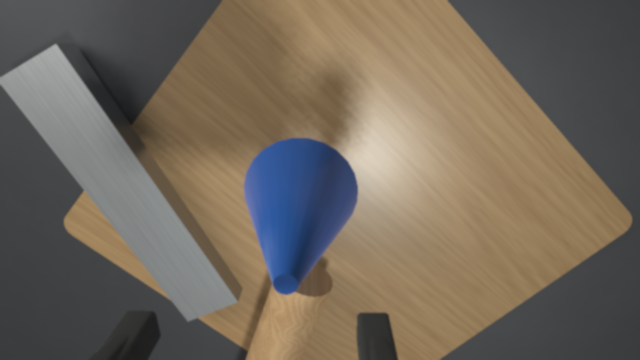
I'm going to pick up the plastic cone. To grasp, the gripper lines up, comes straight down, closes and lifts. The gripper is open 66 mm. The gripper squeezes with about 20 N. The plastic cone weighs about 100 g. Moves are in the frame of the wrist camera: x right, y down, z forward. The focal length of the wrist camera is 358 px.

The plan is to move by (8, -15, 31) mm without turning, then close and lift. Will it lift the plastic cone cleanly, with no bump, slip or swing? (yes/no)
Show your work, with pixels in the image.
Open fingertips: (210, 258) and (367, 258)
Their height above the table: 67 mm
Way in: clear.
The fingers overlap it by 17 mm from their tips.
Width at the pads: 20 mm
Once gripped, the pads press on it about 20° from head-on.
Weight: about 100 g
Center of mass: (297, 211), 0 mm horizontally from the middle of where it's gripped
The pads can hold that.
Answer: yes

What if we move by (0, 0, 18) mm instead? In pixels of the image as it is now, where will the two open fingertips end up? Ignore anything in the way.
(180, 304) and (351, 306)

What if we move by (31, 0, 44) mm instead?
(269, 285) and (414, 286)

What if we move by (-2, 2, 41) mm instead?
(194, 291) and (341, 292)

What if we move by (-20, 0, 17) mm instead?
(124, 306) and (297, 307)

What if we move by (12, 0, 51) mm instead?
(232, 281) and (371, 281)

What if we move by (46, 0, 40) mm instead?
(302, 287) and (451, 288)
